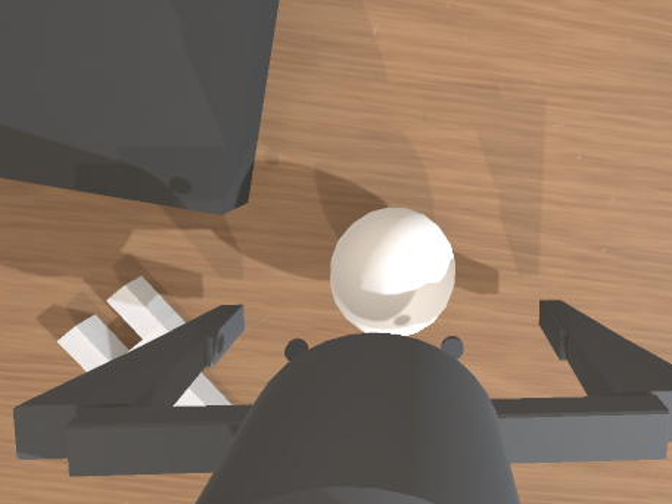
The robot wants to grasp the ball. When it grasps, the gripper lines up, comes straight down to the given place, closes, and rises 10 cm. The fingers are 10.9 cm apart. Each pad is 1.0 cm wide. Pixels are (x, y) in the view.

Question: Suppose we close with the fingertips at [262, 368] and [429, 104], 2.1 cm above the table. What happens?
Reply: It slips out as the fingers close.
